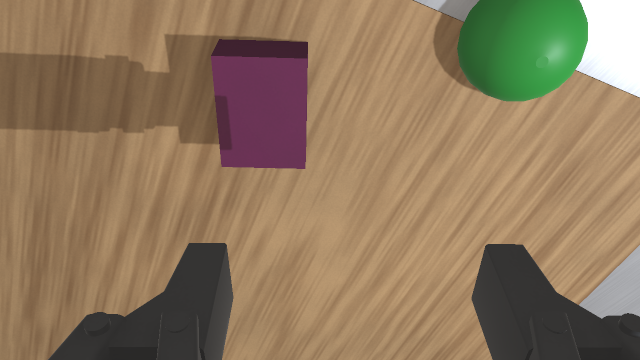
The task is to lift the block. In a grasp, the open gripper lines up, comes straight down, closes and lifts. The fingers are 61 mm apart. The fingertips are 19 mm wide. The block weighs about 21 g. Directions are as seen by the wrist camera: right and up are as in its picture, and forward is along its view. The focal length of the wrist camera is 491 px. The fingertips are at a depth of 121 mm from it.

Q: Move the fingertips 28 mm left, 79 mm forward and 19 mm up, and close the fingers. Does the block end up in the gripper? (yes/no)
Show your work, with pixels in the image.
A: Open fingertips: (196, 188) and (346, 189)
Their height above the table: 11 mm
Way in: clear.
Between the pads: nothing. They close 4 mm to the side of it.
Answer: no

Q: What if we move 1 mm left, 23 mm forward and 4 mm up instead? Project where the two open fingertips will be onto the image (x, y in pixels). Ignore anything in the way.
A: (241, 244) and (449, 245)

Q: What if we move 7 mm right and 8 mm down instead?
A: (260, 304) and (507, 305)

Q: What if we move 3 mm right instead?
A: (241, 272) and (489, 273)
